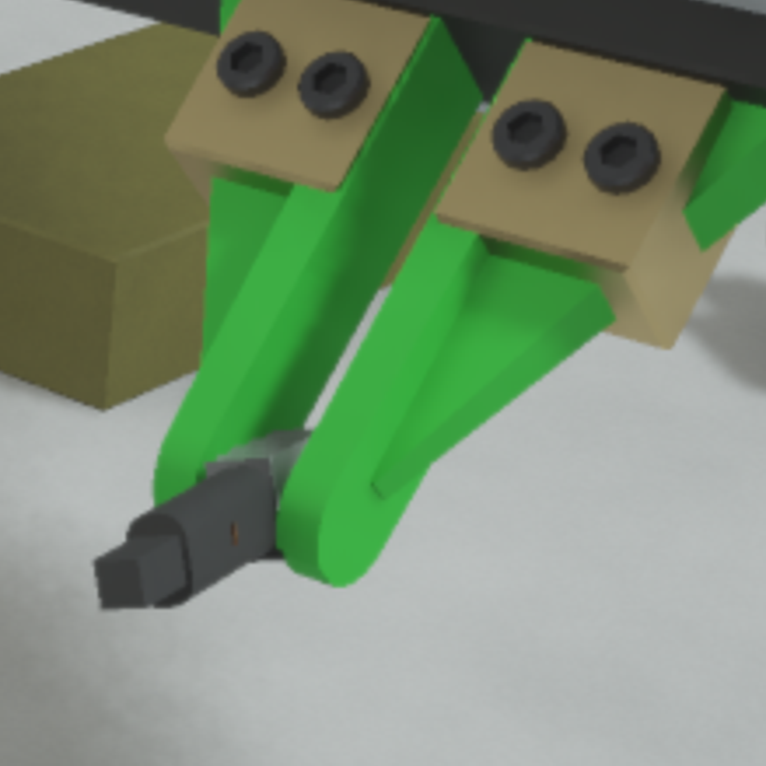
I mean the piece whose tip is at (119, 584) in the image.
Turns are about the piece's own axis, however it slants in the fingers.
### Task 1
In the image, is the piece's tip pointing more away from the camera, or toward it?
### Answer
toward
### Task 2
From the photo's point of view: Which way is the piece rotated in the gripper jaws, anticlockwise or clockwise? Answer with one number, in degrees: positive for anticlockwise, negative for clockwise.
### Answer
19
